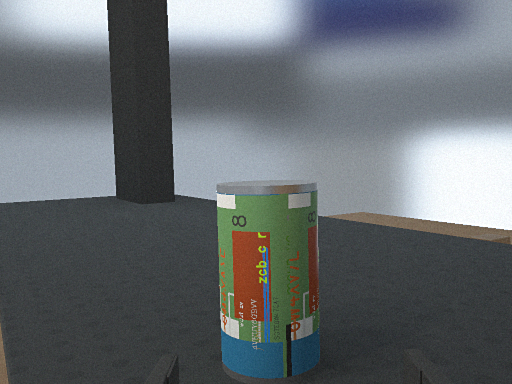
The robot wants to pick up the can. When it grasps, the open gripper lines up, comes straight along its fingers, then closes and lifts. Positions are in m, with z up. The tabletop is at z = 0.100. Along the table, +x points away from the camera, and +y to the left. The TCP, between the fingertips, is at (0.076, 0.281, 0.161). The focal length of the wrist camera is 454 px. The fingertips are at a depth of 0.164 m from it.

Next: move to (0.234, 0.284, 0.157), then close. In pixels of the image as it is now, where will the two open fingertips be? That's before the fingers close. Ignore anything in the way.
(213, 274) and (327, 272)

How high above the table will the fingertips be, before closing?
0.057 m

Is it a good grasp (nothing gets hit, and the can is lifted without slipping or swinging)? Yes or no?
Yes
